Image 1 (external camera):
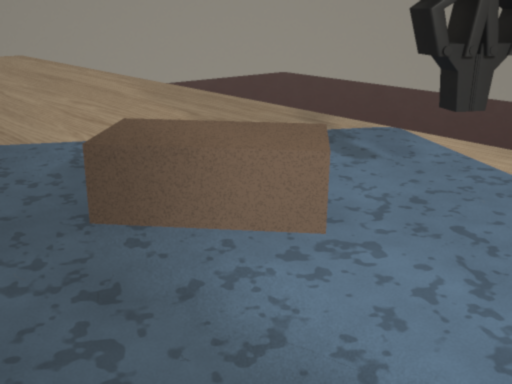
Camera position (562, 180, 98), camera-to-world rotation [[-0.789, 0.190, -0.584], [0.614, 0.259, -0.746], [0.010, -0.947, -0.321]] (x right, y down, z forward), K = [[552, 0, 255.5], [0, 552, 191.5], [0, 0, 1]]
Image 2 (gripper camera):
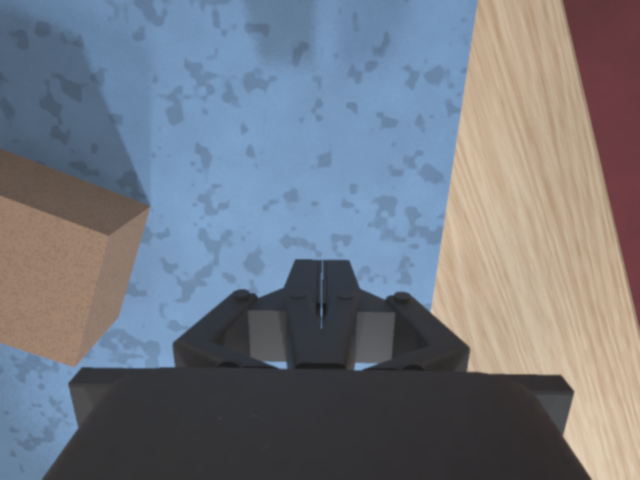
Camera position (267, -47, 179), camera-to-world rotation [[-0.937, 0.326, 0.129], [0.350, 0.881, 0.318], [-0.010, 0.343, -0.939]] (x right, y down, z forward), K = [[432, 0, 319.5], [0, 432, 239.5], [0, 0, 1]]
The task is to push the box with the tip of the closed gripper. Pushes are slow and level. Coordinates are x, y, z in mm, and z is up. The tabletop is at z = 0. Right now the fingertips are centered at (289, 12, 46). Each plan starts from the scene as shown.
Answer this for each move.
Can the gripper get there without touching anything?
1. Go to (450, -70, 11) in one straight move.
No.
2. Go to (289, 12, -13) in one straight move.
No.
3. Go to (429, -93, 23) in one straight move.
No.
